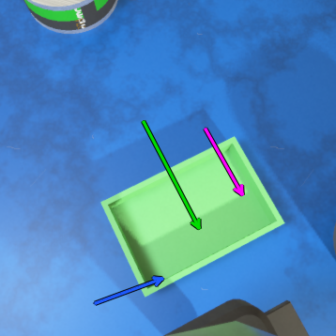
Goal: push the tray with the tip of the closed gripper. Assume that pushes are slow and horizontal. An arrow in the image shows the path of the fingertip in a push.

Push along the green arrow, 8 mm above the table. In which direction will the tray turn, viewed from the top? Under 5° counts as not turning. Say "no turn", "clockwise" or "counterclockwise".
no turn
